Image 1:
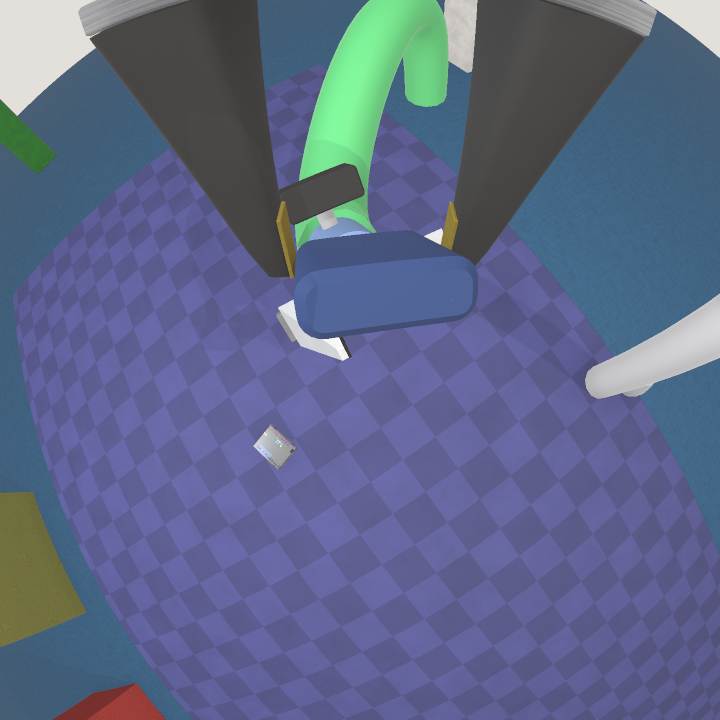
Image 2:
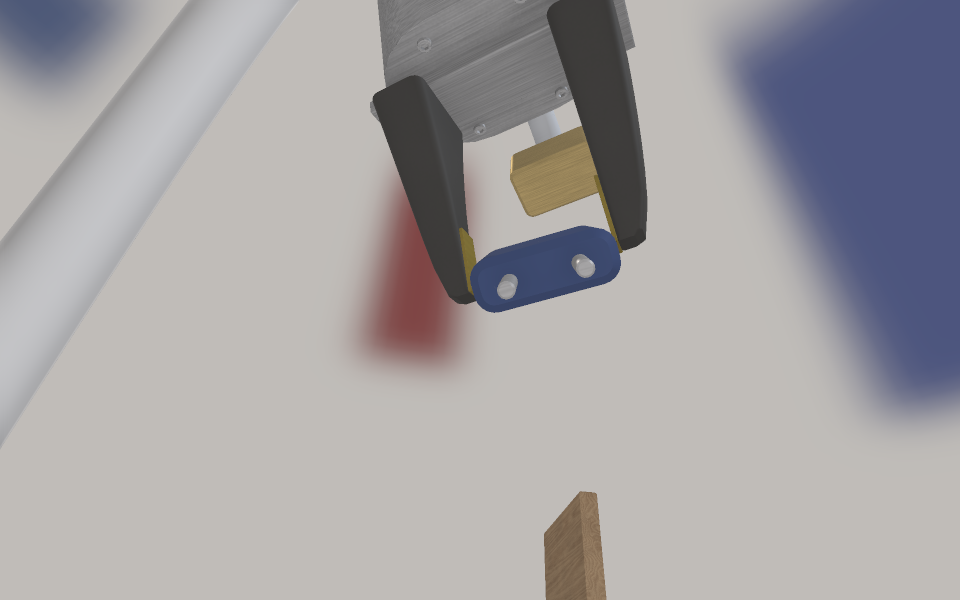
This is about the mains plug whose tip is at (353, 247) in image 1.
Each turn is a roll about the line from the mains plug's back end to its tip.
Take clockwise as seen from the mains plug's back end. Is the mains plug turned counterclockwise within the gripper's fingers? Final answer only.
yes
